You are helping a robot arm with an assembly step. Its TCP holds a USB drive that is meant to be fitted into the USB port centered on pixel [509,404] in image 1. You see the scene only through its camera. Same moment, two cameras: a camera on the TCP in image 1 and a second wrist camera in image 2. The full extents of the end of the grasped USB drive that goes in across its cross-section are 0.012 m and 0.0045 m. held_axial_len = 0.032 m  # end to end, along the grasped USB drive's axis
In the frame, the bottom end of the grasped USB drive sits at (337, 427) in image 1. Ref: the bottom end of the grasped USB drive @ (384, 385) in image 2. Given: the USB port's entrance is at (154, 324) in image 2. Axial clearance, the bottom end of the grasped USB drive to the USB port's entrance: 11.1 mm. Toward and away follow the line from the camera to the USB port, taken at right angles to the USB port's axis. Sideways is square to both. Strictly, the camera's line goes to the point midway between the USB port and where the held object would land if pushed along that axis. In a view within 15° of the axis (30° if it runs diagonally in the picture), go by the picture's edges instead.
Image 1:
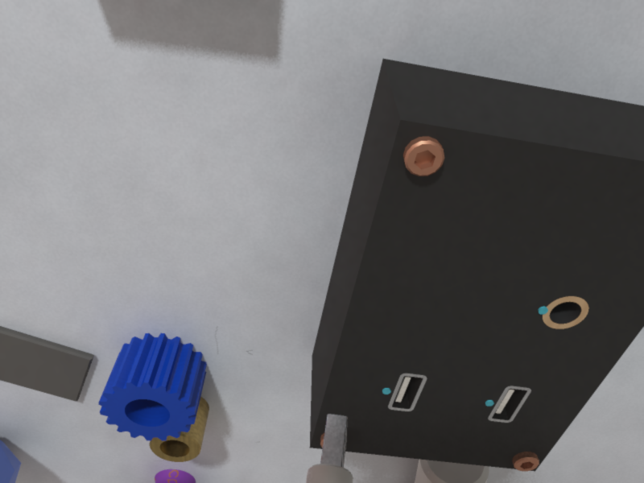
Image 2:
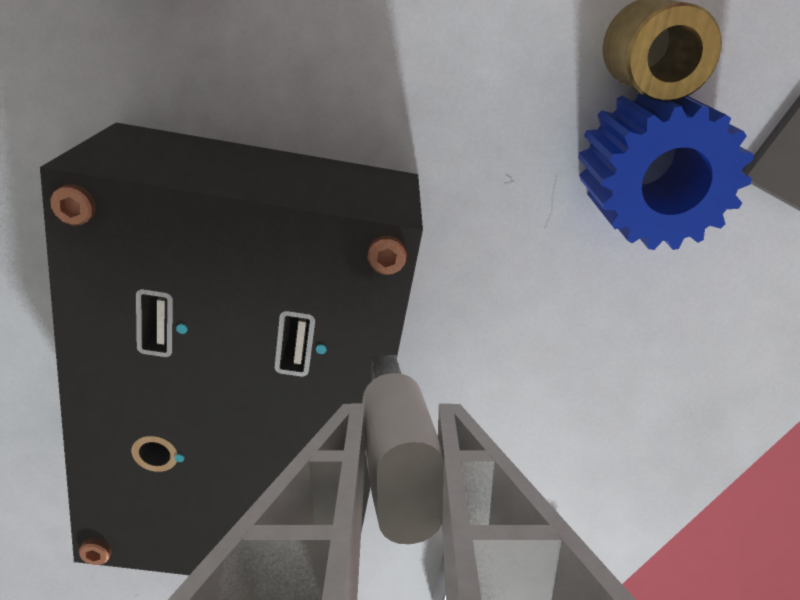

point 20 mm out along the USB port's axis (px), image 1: (534, 480)
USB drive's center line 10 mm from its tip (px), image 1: (331, 470)
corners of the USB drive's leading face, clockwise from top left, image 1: (327, 412), (347, 415), (346, 440), (327, 438)
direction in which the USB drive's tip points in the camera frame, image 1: [0.14, -0.69, 0.71]
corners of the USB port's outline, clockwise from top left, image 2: (141, 293), (167, 297), (167, 353), (141, 349)
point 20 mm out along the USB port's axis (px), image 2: (113, 385)
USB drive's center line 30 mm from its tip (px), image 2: (408, 484)
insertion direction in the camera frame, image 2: [0.00, -0.47, 0.88]
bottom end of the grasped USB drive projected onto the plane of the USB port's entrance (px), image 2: (385, 352)
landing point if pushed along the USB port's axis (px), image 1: (336, 387)

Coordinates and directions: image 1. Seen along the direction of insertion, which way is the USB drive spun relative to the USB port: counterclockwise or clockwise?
It's spun counterclockwise.

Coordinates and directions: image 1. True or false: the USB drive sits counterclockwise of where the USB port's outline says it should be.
True.

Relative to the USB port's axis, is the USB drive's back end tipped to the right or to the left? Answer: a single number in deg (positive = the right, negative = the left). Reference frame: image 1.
-9

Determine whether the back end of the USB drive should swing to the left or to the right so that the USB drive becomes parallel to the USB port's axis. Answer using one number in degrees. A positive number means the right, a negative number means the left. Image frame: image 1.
+9

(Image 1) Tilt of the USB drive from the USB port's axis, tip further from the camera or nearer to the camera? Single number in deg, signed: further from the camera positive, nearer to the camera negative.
-6

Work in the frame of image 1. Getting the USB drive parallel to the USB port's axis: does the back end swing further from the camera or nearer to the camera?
nearer

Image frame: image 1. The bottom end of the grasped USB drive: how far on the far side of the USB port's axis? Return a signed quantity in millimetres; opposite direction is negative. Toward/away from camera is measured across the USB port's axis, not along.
-16.0

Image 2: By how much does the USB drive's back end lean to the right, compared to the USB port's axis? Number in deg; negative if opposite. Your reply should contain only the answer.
+4

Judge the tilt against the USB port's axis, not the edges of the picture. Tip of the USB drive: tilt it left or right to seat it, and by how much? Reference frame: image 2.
Right by 4°
